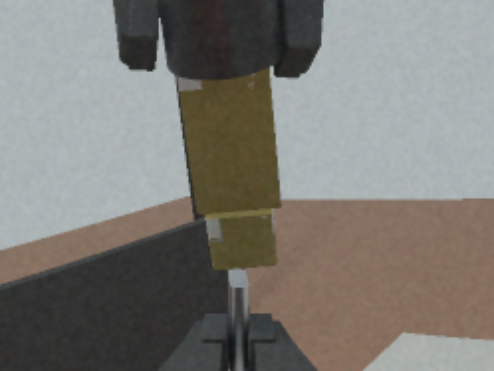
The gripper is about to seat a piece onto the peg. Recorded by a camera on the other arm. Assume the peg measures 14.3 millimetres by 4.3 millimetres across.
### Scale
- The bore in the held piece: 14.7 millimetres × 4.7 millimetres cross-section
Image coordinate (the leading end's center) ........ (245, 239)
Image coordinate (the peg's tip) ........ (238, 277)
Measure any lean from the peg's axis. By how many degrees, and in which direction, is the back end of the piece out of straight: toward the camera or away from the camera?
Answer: 19°, toward the camera
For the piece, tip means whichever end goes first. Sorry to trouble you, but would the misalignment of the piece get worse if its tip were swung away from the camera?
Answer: Yes
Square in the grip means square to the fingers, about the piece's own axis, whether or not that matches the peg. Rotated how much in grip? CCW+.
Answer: -8°
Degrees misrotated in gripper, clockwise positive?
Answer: +8°
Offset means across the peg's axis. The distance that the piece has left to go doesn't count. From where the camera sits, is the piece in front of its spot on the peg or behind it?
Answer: behind
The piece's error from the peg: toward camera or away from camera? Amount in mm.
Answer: Away from camera, 6.1 mm.
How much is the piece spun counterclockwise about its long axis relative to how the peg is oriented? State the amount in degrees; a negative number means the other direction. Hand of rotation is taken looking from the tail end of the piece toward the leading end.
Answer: -4
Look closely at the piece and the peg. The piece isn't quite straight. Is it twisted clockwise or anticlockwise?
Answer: clockwise
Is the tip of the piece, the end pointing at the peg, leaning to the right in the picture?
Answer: Yes
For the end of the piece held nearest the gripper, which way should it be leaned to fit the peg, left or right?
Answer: right
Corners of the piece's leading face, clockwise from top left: (217, 215), (273, 210), (278, 266), (212, 271)
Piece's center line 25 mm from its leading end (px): (234, 147)
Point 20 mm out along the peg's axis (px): (238, 195)
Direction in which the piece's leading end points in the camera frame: [0.10, 0.93, 0.34]
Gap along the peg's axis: 8.1 mm
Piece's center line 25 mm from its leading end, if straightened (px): (245, 137)
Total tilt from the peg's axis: 20°
